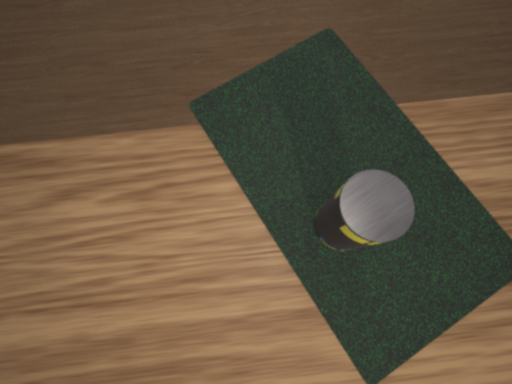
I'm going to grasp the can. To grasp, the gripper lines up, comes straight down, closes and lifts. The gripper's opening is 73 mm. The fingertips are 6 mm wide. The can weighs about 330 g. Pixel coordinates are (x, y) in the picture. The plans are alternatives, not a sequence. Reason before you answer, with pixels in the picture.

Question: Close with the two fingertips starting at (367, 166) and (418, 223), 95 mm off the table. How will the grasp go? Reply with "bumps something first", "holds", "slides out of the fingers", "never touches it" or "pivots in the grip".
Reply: Way in: clear.
The fingers overlap it by 27 mm from their tips.
They meet a corner or a slope.
That's too steep for friction to hold.
Answer: slides out of the fingers

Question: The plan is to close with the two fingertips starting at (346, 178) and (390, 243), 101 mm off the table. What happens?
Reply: Way in: clear.
The fingers overlap it by 21 mm from their tips.
Width at the pads: 65 mm
Once gripped, the pads press on it head-on.
Weight: about 330 g
Center of mass: (354, 216), 2 mm horizontally from the middle of where it's gripped
The pads can hold that.
Answer: It's held firmly, and lifts cleanly.

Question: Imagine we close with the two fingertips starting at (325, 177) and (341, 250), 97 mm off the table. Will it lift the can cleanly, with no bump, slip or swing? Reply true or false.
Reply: Way in: clear.
The fingers overlap it by 25 mm from their tips.
They meet a corner or a slope.
That's too steep for friction to hold.
Answer: false
